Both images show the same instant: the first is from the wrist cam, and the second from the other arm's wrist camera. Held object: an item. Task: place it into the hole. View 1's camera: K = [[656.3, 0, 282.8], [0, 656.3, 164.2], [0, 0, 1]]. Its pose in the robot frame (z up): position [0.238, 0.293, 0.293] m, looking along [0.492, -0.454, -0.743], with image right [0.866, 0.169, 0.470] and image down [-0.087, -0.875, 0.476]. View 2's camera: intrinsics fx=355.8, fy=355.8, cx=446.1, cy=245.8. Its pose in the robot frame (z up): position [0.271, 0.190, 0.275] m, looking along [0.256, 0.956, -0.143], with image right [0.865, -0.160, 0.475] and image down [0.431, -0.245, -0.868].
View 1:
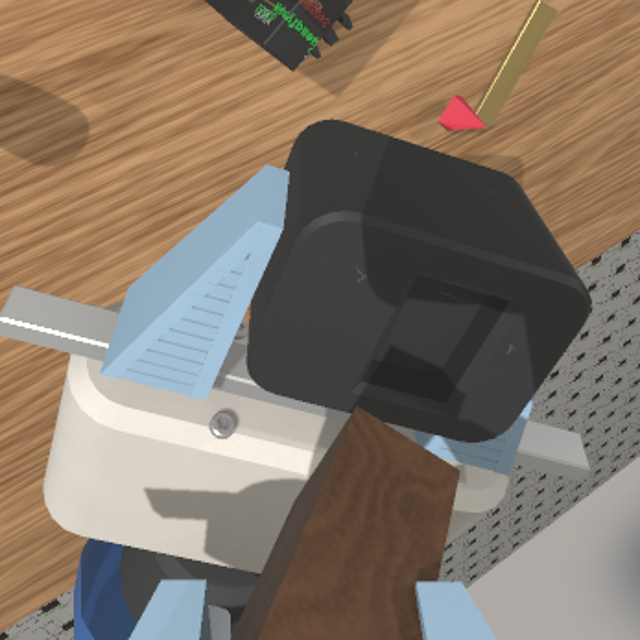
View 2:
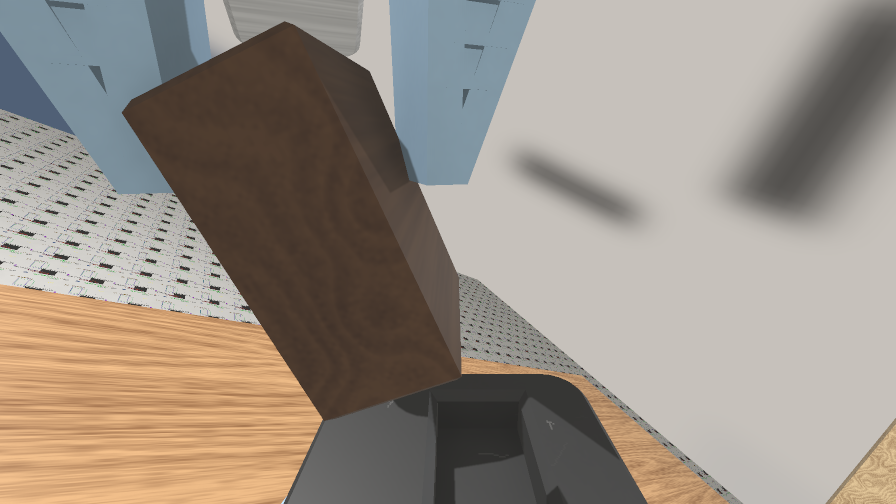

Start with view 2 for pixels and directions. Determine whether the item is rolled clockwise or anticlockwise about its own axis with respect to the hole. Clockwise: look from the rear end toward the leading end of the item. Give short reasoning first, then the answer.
Across its leading end, its midline runs from [361, 354] to [456, 321]
Matched to the hole, that would run from [361, 355] to [456, 320]
So it's rolled about 2° clockwise
So: clockwise
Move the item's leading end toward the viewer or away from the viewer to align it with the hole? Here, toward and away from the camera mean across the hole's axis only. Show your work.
View 2: leading end at [408, 337], hole at [484, 443]
View 1: leading end at [372, 482], hole at [434, 349]
Let g be the gap along the axis, d the offset away from view 2's camera, and s the offset to the right in view 2
s ≈ -9.6 mm
In view 2 it looks 9.6 mm out along the axis: 0.73 g + 0.68 d + 0.08 s = 9.6
In view 1 it looks 13.2 mm out along the axis: 0.7 g - 0.57 d + 0.43 s = 13.2
Solving: g = 19.8 mm, d = -6.0 mm
So: away
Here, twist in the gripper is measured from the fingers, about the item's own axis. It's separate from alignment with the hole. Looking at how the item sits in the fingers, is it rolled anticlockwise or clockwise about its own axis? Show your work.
Across its leading end, its midline runs from [361, 354] to [456, 321]
Square in the fingers, that would run from [360, 365] to [453, 312]
So it's rolled about 22° clockwise
So: clockwise
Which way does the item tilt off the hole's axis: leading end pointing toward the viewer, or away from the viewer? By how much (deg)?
5° away
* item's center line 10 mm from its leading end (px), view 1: [346, 556]
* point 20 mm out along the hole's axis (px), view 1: [468, 469]
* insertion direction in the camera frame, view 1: [0.00, -0.46, 0.89]
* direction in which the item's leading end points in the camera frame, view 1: [0.38, -0.37, 0.84]
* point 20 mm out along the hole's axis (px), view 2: [488, 313]
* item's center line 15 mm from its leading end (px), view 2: [346, 217]
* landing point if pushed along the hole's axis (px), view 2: [412, 480]
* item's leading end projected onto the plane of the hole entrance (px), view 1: [356, 362]
